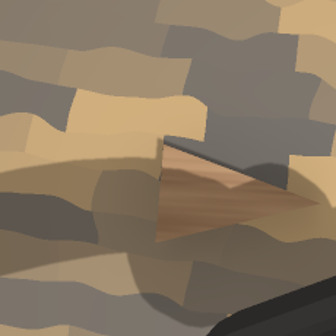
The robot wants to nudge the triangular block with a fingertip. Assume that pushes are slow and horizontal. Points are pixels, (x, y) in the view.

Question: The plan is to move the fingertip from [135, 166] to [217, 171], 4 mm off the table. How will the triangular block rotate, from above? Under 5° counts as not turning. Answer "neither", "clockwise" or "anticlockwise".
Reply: clockwise
